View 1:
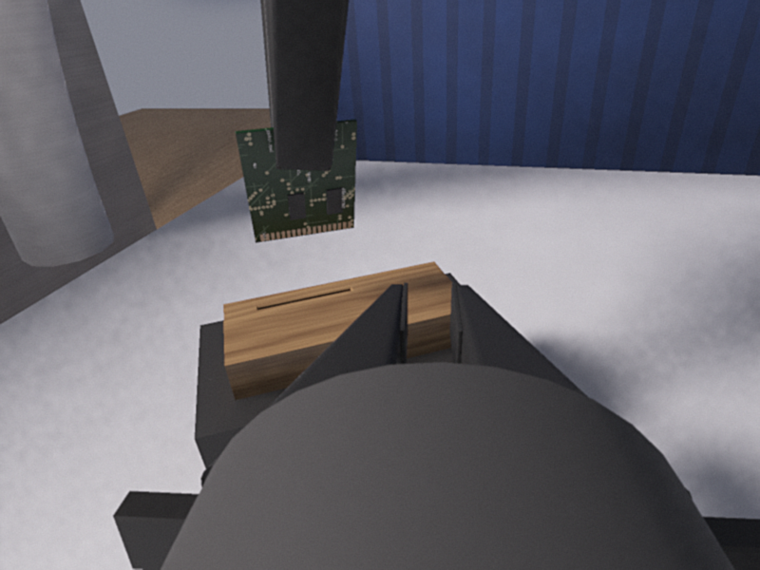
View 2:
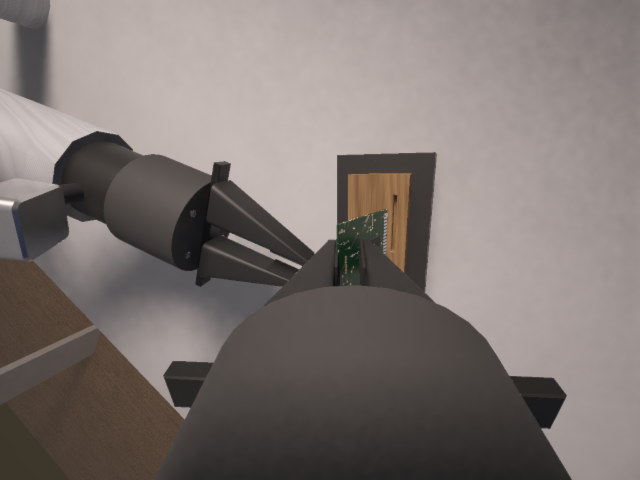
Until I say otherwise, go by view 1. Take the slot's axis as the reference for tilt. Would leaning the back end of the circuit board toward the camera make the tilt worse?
Yes
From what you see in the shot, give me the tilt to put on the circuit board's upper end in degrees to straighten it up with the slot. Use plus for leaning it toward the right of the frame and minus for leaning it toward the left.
-3°
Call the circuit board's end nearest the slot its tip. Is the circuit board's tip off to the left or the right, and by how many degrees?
The left, 3°
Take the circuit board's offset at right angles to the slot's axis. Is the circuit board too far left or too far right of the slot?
right
